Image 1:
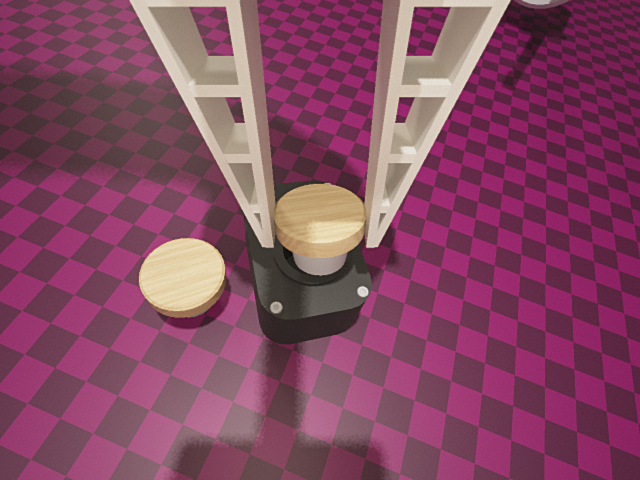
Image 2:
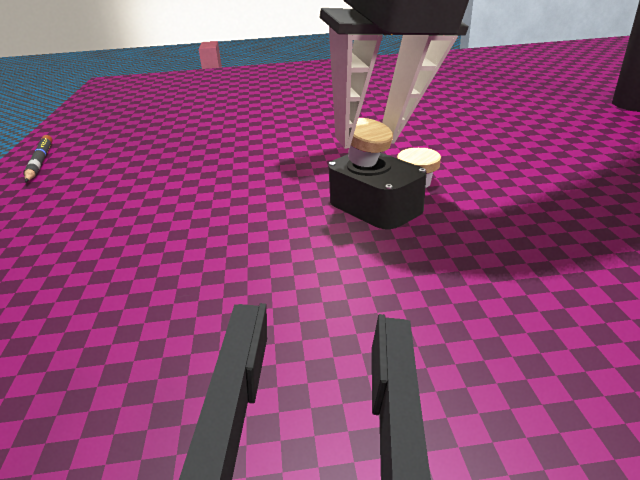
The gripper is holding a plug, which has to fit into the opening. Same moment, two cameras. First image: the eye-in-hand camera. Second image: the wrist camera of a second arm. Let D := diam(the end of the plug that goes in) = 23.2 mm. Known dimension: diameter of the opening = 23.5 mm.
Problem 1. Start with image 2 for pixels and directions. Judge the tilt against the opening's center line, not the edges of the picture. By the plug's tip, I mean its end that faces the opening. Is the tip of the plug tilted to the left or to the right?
The tip is tilted to the left.

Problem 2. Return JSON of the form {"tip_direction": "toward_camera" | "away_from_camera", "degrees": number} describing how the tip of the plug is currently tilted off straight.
{"tip_direction": "away_from_camera", "degrees": 8}

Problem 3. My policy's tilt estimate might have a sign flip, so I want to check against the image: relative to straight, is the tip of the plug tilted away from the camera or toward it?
The tip is tilted away from the camera.

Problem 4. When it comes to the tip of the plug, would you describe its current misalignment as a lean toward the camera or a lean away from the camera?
Away

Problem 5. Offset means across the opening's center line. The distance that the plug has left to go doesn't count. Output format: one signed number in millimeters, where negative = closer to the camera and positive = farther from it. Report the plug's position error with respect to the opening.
2

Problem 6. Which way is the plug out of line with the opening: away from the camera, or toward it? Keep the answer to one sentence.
It is out of line away from the camera.

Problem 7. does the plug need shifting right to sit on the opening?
yes

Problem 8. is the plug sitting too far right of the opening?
no

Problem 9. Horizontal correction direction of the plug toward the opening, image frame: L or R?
R
